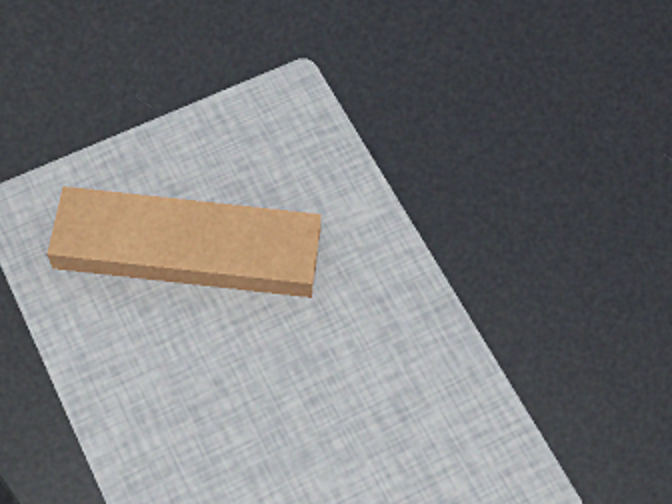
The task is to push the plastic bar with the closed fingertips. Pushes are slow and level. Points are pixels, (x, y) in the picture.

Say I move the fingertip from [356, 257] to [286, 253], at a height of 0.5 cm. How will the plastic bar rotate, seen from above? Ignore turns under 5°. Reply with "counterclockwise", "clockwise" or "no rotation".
no rotation
